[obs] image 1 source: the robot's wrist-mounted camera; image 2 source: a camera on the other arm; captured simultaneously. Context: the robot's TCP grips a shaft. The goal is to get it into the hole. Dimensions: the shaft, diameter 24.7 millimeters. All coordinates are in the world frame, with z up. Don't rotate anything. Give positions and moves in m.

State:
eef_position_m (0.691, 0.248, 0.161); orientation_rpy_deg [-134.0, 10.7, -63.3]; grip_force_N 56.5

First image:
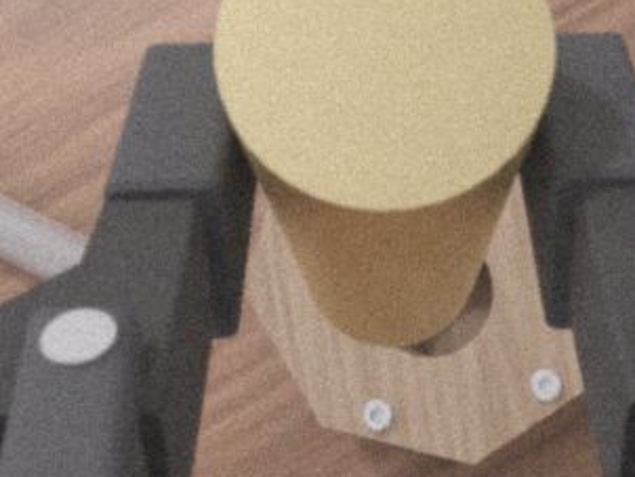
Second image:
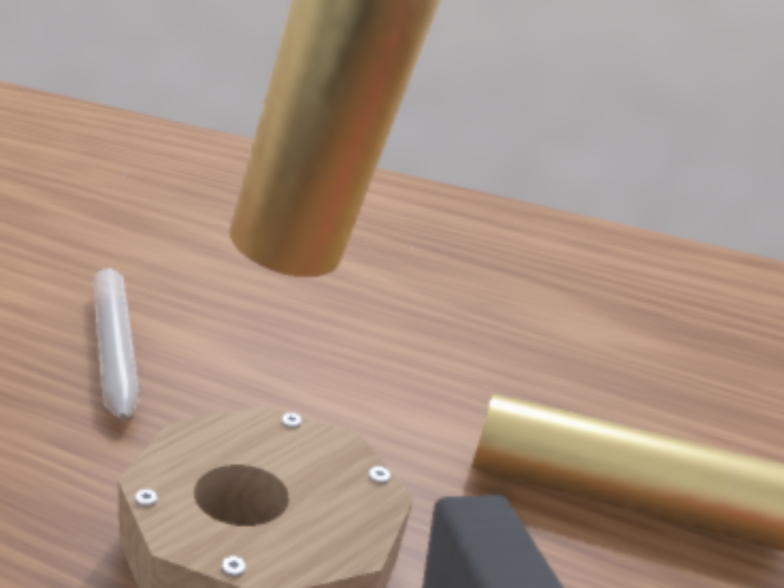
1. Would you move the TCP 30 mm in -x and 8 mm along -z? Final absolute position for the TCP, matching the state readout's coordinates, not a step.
(0.661, 0.248, 0.153)
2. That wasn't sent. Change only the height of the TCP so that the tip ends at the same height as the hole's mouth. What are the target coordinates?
(0.691, 0.248, 0.086)
